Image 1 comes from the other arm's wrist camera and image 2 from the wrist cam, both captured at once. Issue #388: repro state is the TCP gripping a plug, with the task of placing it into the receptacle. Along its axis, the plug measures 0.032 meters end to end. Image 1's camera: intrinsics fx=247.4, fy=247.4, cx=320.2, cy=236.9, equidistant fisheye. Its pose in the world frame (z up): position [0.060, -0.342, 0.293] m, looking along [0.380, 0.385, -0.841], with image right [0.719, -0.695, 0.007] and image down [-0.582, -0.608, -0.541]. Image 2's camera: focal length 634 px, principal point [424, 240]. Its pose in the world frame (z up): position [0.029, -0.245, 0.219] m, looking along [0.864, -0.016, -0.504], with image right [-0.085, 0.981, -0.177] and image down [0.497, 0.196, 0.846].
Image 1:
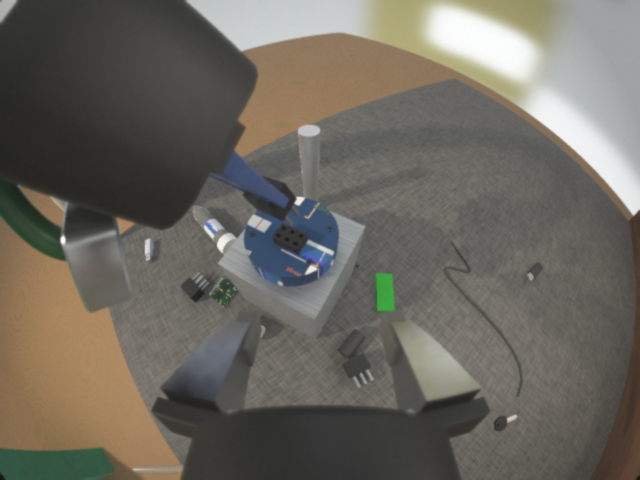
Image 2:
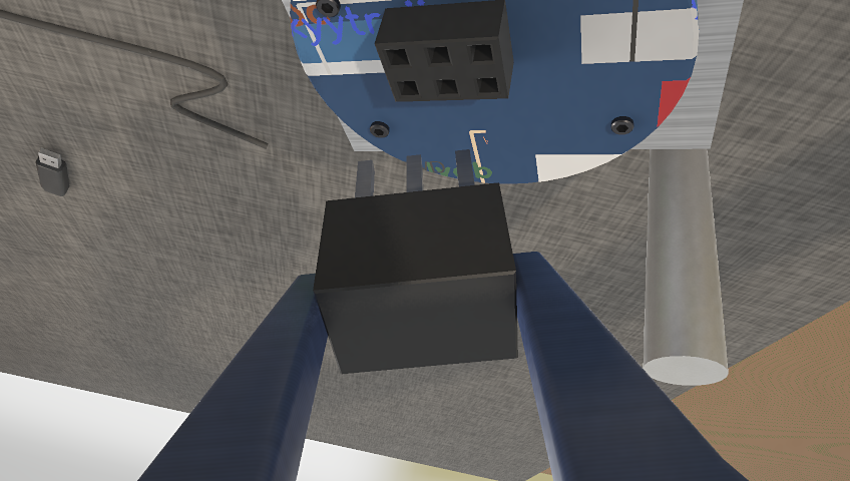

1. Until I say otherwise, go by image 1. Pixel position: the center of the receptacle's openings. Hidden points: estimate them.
[289, 235]
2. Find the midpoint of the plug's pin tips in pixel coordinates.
[286, 215]
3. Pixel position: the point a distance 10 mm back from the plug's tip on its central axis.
[279, 207]
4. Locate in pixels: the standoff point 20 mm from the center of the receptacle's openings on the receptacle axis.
[286, 219]
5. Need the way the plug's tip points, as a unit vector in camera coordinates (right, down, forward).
[0.34, 0.42, 0.84]
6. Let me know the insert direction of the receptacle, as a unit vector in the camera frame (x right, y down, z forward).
[-0.01, 0.54, 0.84]
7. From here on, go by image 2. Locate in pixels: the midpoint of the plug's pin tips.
[417, 180]
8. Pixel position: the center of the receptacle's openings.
[442, 73]
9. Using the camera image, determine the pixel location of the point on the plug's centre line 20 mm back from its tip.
[419, 262]
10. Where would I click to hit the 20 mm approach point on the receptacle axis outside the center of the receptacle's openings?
[423, 155]
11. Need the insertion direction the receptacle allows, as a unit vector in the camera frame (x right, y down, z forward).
[0.18, -0.85, 0.50]
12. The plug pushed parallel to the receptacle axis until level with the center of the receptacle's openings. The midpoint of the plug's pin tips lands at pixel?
[442, 73]
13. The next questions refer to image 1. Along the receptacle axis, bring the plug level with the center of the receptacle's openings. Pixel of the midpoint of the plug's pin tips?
[289, 235]
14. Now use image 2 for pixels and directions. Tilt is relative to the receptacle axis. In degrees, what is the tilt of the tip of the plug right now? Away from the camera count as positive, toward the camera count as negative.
+19°
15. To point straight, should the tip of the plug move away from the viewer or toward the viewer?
toward
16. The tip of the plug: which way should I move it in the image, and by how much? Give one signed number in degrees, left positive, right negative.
-9°
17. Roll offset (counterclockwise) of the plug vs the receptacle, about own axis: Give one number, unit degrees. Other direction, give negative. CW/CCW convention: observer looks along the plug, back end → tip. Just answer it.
-5
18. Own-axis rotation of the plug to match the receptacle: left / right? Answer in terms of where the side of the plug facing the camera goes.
Left
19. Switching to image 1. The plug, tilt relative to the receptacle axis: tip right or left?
Right
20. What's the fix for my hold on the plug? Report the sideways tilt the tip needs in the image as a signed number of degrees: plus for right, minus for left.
-21°
